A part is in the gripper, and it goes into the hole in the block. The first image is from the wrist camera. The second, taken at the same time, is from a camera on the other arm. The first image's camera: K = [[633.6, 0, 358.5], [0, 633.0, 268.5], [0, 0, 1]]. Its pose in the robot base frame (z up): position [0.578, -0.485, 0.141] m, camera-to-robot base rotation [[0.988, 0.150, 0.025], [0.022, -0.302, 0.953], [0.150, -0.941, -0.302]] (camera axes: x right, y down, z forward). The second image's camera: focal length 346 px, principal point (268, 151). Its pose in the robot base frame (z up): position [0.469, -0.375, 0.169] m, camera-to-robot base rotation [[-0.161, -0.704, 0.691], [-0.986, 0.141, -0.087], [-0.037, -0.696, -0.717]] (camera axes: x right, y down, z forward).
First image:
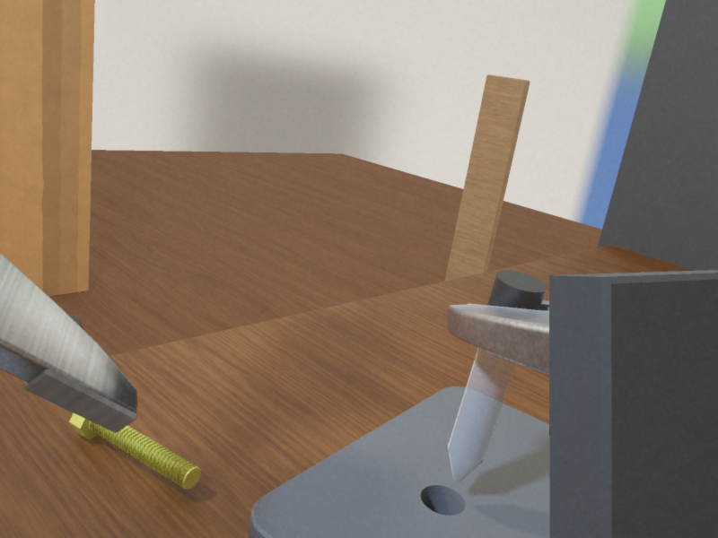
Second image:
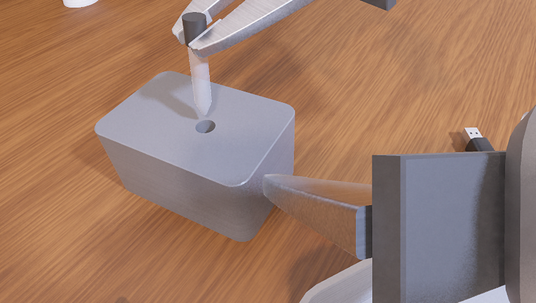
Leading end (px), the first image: (457, 478)
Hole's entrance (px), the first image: (443, 499)
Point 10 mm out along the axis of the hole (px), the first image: (451, 463)
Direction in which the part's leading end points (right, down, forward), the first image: [-0.20, 0.91, 0.38]
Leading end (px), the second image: (204, 113)
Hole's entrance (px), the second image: (205, 126)
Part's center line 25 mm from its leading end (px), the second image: (199, 70)
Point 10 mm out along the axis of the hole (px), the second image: (202, 111)
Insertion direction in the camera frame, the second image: [0.04, 0.70, 0.72]
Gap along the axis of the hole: 7 mm
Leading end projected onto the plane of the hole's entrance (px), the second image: (206, 123)
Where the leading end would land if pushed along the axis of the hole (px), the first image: (451, 503)

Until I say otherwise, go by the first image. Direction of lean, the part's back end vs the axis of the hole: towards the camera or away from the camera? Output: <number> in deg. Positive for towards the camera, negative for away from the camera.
3.8

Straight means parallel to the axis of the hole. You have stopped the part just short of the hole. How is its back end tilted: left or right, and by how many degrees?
Right, 3.8°

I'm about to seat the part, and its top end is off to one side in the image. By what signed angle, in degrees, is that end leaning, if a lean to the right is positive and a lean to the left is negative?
3.8°
